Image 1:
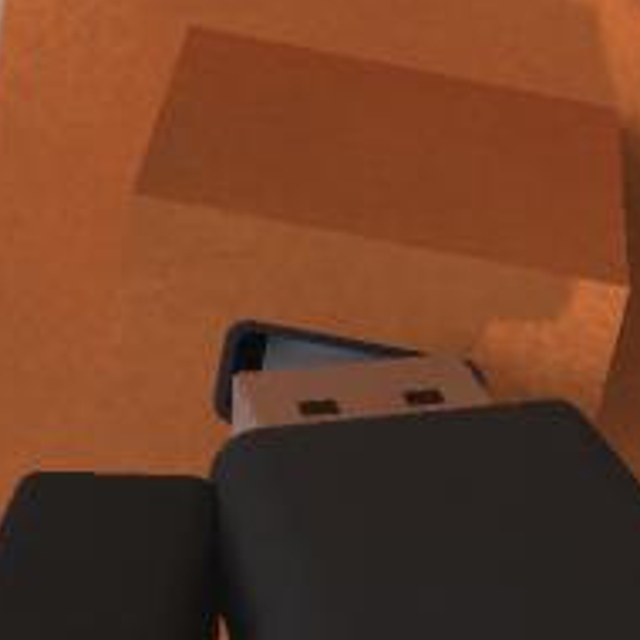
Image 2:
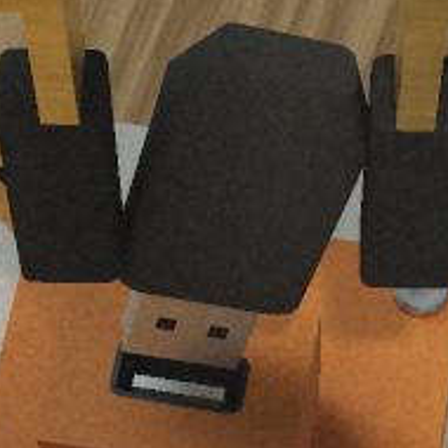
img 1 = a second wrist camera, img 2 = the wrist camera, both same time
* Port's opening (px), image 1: [348, 392]
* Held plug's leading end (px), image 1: [346, 403]
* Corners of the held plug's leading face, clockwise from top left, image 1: [231, 372], [458, 350], [458, 433], [231, 456]
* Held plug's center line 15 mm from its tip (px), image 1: [417, 527]
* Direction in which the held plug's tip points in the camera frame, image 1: [-0.27, -0.13, 0.95]
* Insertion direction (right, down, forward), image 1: [0.03, -0.34, 0.94]
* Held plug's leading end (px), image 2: [179, 344]
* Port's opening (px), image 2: [179, 376]
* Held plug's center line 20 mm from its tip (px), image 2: [228, 216]
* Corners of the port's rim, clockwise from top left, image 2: [124, 343], [244, 363], [235, 409], [114, 389]
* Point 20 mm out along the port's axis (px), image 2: [165, 287]
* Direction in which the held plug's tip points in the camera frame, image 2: [-0.28, 0.47, 0.84]
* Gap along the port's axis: 3.7 mm
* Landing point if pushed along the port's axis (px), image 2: [181, 359]
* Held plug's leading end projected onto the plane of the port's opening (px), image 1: [352, 362]
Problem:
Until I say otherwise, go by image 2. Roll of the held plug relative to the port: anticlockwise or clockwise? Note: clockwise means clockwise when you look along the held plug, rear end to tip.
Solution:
Anticlockwise
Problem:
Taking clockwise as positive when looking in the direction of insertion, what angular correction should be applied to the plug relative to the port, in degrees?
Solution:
9.4°
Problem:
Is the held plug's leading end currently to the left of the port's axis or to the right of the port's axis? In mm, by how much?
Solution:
0.5 mm right
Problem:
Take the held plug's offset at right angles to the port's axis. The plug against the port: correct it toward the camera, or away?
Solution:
toward the camera
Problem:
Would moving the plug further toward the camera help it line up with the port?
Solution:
Yes
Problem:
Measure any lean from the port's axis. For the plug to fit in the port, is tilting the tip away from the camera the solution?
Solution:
Yes
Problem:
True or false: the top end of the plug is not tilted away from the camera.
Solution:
False
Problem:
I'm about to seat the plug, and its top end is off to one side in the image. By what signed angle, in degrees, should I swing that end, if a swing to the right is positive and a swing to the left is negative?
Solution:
-18.6°
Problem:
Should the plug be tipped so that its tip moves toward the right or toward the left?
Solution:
Its tip should move toward the right.
